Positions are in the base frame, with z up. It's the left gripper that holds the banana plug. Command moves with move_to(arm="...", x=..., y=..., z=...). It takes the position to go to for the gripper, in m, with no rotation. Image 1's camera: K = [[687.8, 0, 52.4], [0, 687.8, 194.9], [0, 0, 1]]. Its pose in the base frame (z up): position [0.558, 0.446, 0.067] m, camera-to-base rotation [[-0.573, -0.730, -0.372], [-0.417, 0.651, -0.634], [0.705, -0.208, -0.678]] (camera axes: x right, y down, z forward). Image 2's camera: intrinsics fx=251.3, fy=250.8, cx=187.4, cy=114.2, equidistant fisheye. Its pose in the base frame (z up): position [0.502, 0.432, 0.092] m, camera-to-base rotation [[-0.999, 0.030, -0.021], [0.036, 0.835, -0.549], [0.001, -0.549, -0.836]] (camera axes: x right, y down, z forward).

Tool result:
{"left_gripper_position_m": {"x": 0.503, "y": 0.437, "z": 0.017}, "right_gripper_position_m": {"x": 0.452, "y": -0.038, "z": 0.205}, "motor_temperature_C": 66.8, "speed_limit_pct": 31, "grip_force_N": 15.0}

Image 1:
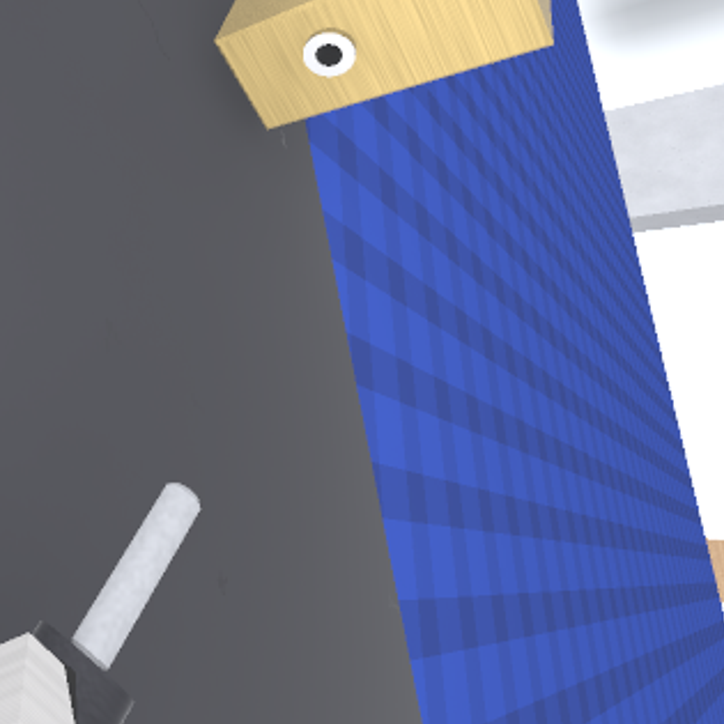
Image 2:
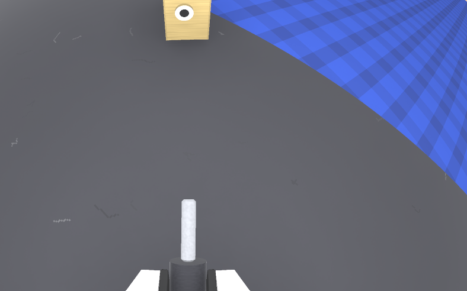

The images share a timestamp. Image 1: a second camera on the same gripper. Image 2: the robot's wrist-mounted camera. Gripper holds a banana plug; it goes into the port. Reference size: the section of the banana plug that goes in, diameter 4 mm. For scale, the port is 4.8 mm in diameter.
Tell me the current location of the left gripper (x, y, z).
{"x": 0.503, "y": 0.437, "z": 0.017}

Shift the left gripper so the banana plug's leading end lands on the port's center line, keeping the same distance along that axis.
move_to(arm="left", x=0.502, y=0.437, z=0.017)
